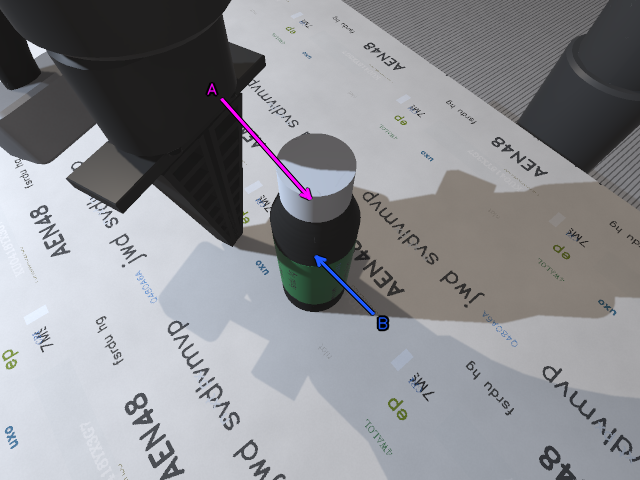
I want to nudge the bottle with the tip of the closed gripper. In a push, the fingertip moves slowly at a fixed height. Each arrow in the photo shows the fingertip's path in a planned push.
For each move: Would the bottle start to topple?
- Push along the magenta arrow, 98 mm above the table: Yes.
